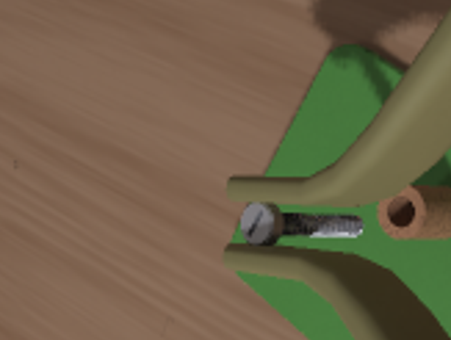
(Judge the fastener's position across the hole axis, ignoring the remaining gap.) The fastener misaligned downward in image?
Yes

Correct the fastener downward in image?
No

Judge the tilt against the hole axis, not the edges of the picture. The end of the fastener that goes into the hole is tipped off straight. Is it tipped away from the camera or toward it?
toward

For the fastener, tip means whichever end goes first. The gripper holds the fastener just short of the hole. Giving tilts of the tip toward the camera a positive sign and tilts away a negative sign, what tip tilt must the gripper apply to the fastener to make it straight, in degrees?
-6°
